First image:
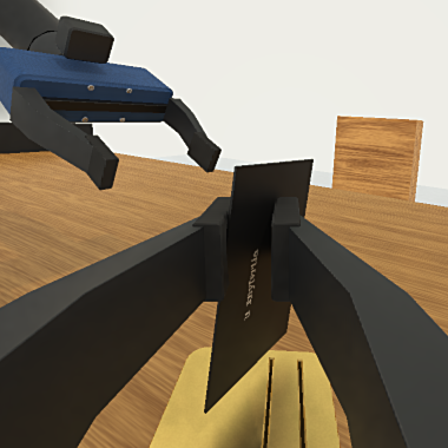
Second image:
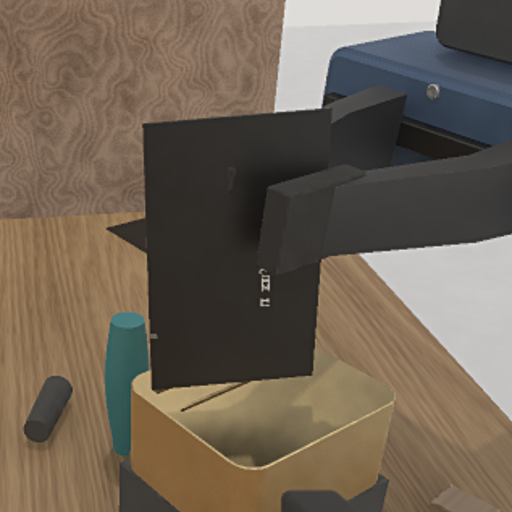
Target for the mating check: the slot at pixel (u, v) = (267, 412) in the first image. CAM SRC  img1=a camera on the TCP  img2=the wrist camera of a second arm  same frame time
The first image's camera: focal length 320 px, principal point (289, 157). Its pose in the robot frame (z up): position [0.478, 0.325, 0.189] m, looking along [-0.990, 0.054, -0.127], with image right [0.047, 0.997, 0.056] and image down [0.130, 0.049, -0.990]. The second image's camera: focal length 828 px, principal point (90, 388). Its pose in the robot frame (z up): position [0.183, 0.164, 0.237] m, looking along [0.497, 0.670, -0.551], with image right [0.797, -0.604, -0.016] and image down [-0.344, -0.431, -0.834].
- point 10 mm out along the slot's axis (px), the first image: (268, 388)
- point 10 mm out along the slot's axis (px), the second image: (243, 359)
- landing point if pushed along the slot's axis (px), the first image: (251, 385)
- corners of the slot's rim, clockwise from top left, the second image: (181, 407), (292, 359), (295, 361), (184, 409)
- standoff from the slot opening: 8.8 mm
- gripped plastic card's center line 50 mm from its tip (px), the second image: (235, 238)
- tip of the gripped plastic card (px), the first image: (252, 365)
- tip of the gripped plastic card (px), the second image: (232, 382)
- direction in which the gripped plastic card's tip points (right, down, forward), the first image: [-0.14, 0.98, 0.13]
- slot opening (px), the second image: (240, 383)
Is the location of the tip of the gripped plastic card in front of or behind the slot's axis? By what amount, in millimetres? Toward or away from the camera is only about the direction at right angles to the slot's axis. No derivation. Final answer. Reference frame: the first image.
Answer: behind, 12.3 mm
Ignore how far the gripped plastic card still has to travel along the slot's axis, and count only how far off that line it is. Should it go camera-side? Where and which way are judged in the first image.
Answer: Yes.
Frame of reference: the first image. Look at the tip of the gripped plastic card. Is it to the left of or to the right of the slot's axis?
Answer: left
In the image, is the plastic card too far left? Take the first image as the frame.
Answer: Yes
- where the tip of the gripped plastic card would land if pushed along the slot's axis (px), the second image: (230, 404)
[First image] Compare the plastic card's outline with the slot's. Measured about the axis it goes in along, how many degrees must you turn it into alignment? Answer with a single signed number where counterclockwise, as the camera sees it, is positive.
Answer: +30.4 degrees
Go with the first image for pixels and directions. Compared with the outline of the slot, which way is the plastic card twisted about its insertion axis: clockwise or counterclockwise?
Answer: It's twisted clockwise.
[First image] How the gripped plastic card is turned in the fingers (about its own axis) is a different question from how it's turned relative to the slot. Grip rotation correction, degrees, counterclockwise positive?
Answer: +30.4°
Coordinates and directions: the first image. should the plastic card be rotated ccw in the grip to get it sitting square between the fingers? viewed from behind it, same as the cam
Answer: yes
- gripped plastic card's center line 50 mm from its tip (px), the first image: (268, 251)
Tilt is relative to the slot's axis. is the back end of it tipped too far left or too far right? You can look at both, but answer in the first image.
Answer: right
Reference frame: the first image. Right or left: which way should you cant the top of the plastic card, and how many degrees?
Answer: Left, 5.0 degrees
